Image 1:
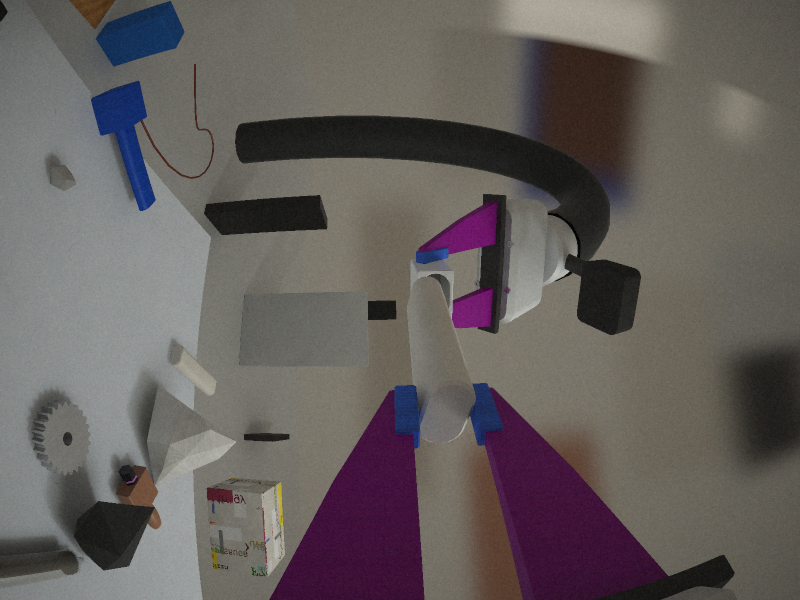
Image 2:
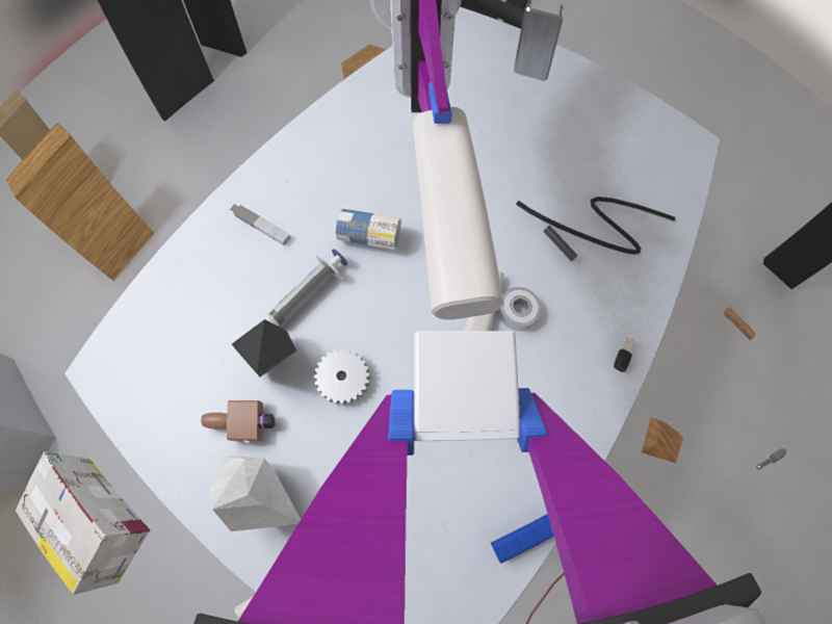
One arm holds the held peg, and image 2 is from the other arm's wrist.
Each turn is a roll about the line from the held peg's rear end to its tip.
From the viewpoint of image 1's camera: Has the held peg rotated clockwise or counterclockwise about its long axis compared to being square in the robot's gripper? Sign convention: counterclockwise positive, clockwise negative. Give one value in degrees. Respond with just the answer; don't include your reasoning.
-14.1
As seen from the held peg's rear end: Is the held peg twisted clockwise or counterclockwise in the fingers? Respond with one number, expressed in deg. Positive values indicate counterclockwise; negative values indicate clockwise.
-14.1
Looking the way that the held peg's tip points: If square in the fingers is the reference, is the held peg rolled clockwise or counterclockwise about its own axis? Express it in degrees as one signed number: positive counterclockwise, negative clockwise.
-14.1
